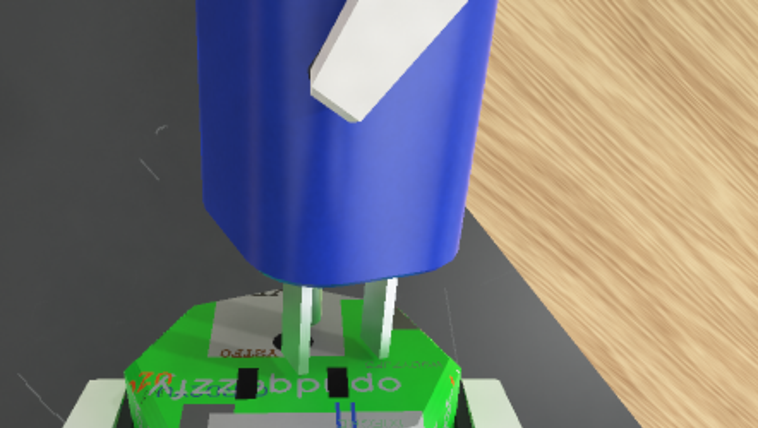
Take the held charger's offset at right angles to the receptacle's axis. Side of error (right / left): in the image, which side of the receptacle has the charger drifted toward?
Right
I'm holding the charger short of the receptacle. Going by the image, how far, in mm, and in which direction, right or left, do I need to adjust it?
4.1 mm, left
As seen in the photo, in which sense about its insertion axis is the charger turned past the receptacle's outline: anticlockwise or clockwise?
anticlockwise
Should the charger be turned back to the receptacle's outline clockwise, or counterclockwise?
clockwise
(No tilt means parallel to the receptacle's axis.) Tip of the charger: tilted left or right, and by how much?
Left by 3°
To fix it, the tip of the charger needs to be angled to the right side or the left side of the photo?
It needs to be angled to the right side.
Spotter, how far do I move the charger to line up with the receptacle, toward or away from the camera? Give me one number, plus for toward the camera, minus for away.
+4.8 mm
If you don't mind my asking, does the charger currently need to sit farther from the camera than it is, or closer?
closer
